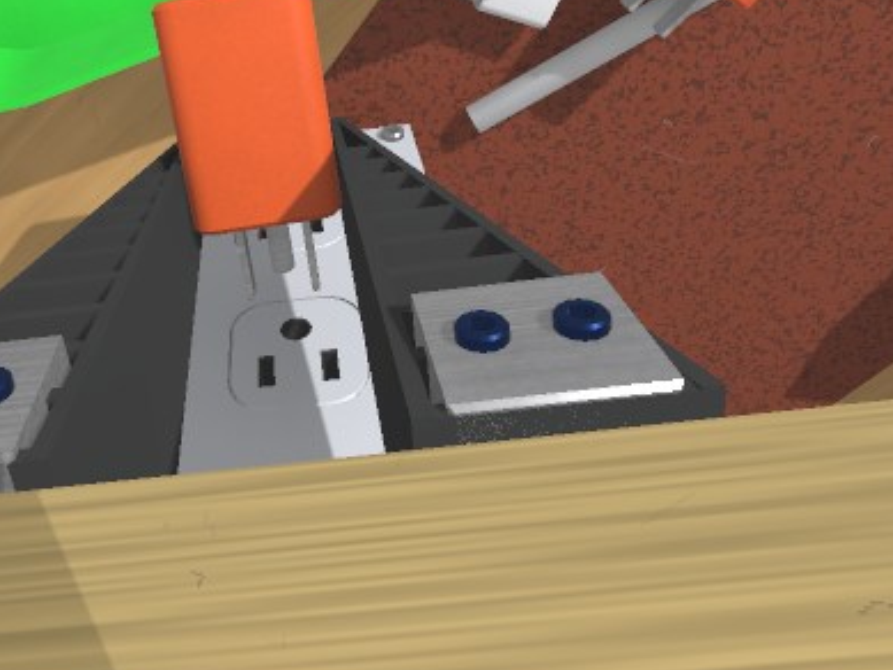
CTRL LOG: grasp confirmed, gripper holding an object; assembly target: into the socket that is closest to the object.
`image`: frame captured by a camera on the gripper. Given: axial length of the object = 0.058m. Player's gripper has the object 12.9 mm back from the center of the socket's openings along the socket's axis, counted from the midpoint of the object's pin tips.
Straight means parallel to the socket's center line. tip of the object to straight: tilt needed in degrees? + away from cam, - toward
+19°
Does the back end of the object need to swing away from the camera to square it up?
No
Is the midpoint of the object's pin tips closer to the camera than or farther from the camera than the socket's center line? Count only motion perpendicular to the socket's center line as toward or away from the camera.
farther
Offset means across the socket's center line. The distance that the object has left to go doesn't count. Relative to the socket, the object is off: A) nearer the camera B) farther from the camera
B
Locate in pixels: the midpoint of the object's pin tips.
[284, 280]
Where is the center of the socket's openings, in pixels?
[297, 349]
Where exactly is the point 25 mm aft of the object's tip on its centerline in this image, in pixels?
[263, 160]
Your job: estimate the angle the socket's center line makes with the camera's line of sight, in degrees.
45
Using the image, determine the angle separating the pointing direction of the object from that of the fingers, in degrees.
98
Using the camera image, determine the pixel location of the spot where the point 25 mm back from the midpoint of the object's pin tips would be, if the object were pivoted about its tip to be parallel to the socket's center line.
[266, 177]
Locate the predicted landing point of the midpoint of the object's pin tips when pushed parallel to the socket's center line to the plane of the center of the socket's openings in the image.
[292, 327]
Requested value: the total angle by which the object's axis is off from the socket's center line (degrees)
19
